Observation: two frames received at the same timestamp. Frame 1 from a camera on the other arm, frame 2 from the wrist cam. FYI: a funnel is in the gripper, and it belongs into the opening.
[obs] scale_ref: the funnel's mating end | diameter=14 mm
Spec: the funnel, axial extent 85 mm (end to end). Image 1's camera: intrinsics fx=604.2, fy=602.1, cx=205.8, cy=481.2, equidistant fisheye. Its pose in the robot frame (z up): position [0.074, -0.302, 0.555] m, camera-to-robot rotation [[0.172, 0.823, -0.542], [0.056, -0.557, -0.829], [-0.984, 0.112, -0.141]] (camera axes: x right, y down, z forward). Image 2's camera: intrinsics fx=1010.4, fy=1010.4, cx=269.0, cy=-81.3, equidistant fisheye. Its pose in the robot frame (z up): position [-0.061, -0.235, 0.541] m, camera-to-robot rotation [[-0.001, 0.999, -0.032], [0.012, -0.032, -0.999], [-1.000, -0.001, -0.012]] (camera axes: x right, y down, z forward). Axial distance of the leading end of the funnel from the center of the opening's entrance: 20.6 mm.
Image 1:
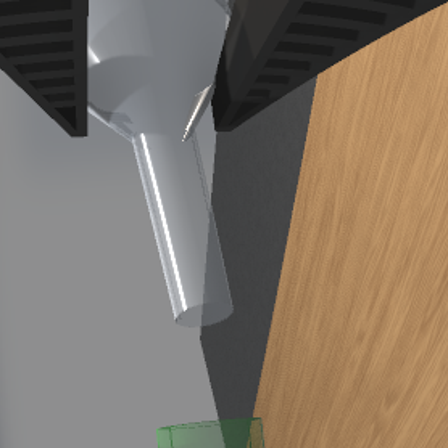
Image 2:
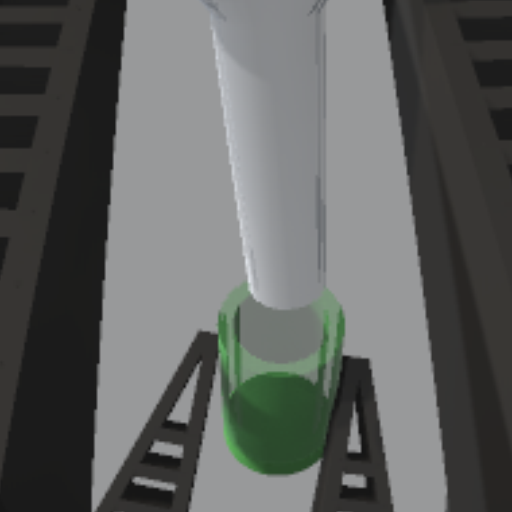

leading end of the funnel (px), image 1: (204, 315)
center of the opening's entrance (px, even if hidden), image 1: (208, 423)
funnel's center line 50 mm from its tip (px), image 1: (160, 122)
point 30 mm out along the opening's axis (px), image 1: (193, 278)
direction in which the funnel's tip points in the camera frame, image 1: [0.20, 0.97, -0.12]
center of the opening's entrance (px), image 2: (281, 323)
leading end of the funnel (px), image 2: (287, 282)
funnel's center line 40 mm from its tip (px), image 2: (270, 49)
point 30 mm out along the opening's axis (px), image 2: (285, 209)
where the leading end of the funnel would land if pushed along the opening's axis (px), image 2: (284, 354)
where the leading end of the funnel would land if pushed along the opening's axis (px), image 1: (216, 421)

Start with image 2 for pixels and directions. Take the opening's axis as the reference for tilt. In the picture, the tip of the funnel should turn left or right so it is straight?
left

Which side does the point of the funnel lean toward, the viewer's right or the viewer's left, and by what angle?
The viewer's right, 4°

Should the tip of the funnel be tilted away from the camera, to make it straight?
Yes

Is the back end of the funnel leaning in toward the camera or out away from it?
away

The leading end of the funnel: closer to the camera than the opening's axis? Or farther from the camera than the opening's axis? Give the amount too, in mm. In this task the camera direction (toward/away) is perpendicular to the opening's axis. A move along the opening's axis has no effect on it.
closer, 6.1 mm
